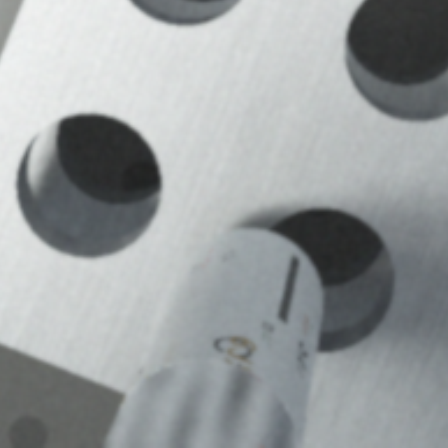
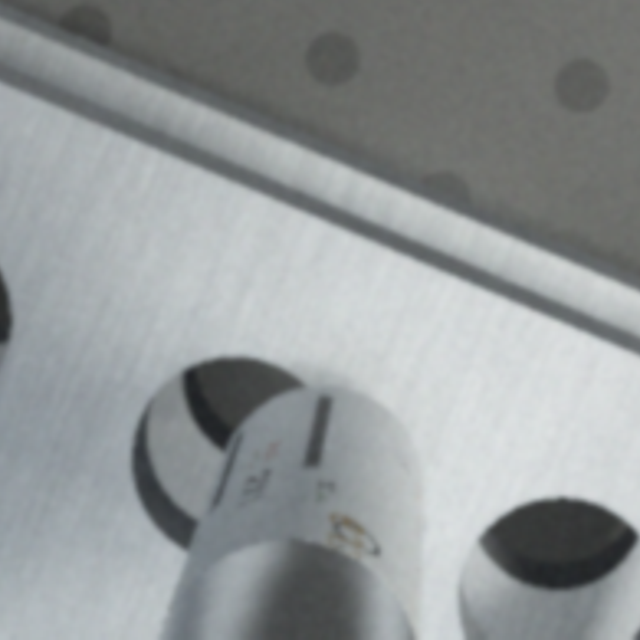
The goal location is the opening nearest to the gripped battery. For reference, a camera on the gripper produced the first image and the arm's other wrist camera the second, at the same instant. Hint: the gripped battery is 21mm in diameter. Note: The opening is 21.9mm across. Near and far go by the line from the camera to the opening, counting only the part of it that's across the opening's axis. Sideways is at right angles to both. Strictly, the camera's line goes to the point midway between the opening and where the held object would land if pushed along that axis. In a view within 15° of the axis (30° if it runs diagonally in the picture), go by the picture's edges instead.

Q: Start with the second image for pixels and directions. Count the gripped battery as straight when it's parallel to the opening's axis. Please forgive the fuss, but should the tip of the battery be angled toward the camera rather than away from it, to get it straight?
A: Yes
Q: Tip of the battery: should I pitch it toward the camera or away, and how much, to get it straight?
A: Toward, 4°
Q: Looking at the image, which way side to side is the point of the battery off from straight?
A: Left
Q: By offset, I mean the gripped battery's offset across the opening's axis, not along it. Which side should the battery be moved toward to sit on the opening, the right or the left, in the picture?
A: left
